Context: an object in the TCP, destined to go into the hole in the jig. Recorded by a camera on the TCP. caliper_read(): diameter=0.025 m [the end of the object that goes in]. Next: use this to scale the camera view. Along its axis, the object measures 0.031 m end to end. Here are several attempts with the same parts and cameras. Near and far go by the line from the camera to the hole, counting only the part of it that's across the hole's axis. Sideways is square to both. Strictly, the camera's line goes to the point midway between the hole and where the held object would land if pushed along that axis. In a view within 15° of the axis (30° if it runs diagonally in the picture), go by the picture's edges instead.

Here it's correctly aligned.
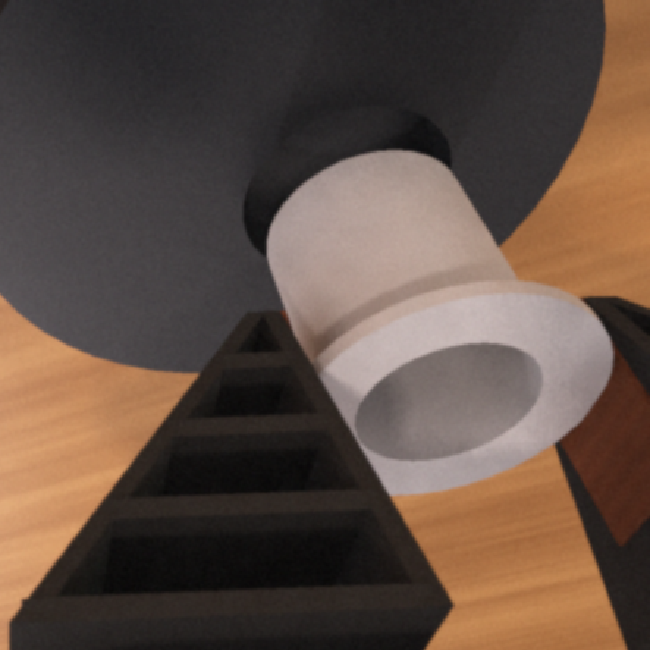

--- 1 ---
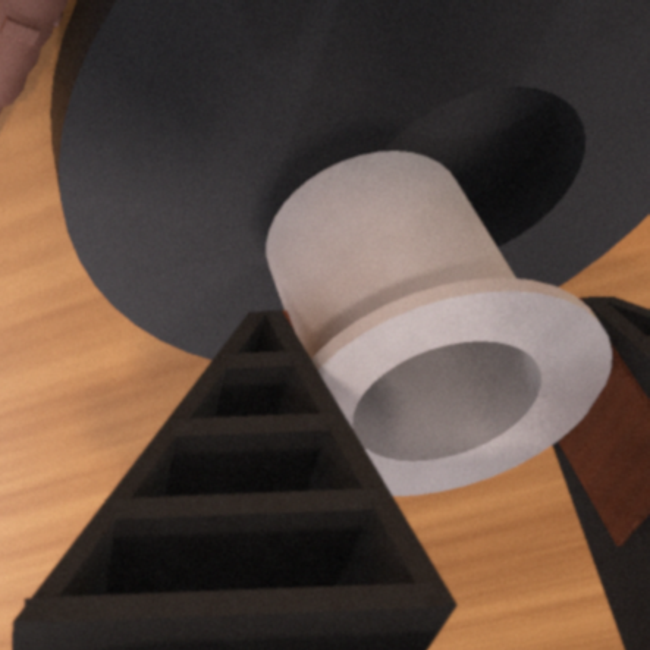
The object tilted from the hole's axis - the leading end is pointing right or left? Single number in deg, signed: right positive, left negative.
0
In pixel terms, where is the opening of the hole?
(469, 182)
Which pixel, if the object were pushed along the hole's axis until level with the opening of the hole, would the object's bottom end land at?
(354, 217)

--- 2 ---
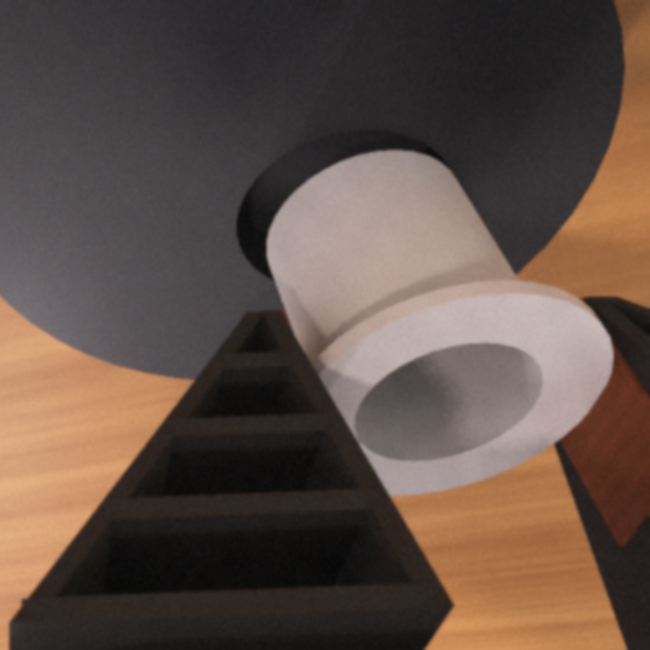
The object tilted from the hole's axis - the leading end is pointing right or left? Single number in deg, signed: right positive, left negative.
-8
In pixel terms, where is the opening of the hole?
(343, 217)
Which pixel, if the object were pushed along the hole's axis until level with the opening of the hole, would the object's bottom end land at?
(358, 216)

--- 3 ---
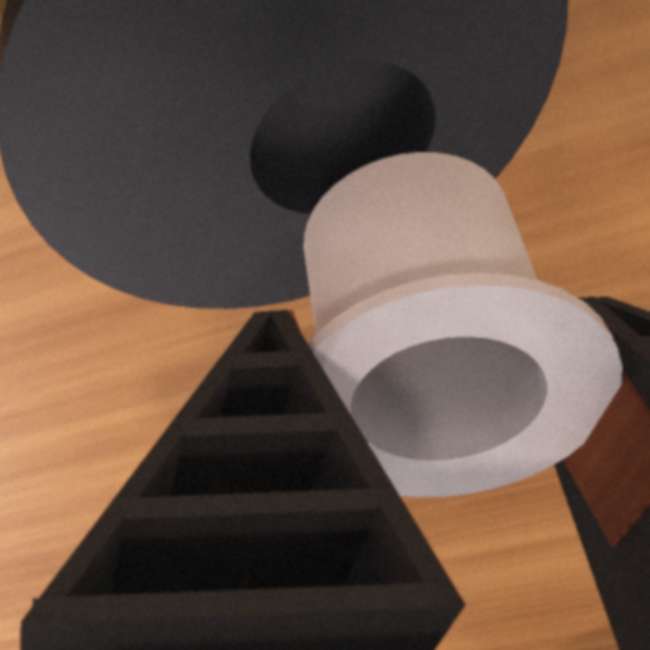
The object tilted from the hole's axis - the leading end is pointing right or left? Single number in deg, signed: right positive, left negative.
6
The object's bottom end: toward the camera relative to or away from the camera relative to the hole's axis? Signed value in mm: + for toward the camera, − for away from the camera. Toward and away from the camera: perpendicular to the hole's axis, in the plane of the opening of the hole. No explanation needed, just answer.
4.5
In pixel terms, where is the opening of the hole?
(340, 142)
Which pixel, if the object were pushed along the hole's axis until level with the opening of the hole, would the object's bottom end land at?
(347, 113)

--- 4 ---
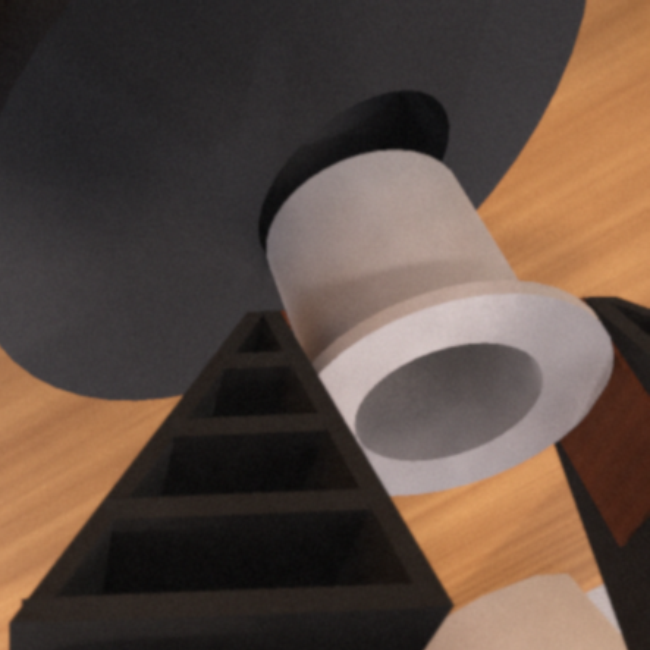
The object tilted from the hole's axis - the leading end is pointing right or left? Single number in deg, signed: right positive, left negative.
12
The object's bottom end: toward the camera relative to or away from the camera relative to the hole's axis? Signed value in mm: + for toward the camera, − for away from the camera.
-3.2
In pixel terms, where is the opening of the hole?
(353, 185)
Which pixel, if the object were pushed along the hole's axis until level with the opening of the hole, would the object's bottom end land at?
(344, 211)

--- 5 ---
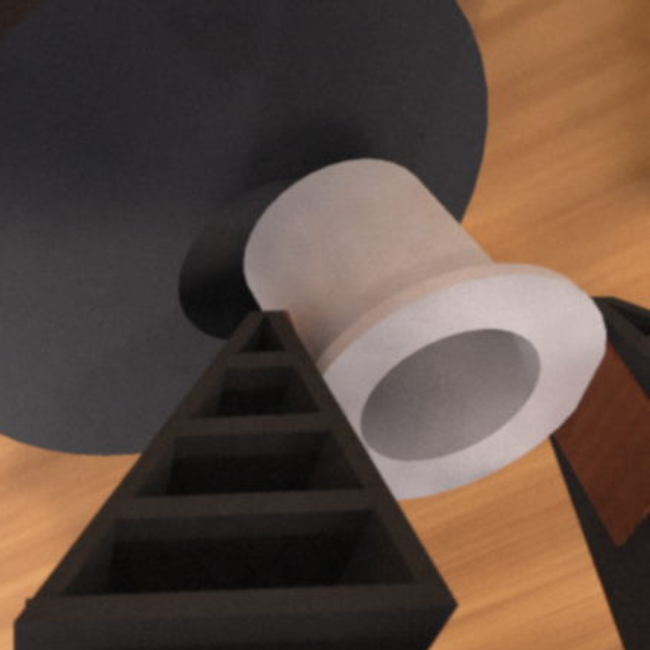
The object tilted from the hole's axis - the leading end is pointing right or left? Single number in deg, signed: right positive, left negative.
3
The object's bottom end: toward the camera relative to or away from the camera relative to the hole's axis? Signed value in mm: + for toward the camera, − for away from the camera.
1.9
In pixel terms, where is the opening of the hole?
(271, 264)
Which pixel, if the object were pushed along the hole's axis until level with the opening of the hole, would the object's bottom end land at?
(315, 219)

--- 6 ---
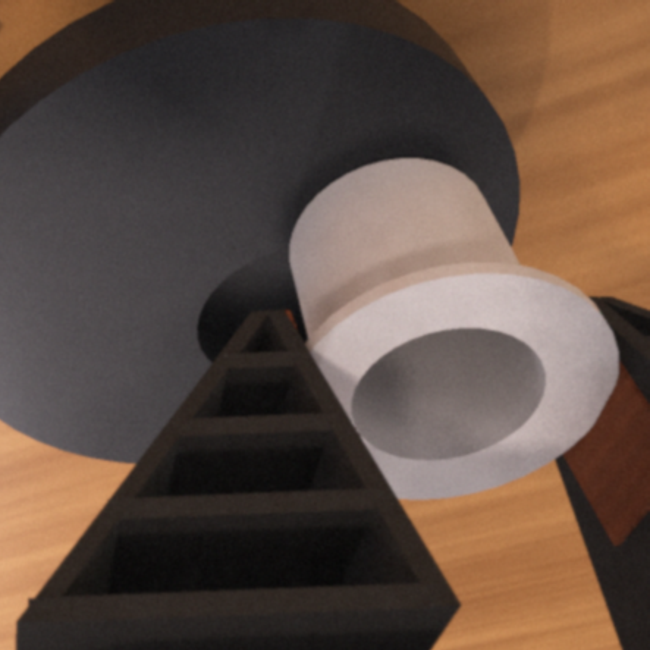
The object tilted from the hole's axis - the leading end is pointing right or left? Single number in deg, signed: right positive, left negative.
4
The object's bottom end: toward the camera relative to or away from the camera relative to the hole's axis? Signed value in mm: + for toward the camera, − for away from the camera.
11.3
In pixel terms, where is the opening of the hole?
(290, 317)
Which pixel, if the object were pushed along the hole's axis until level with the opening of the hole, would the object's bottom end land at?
(376, 222)

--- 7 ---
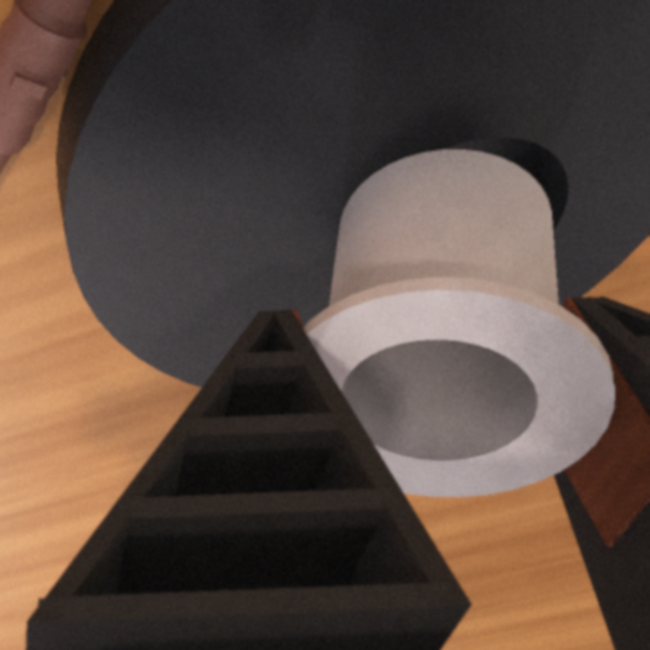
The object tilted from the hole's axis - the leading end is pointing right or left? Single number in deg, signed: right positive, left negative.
17
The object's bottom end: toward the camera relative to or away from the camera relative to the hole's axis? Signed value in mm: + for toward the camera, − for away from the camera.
5.6
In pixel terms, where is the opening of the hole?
(457, 225)
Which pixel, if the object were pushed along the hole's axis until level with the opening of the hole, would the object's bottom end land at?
(428, 207)
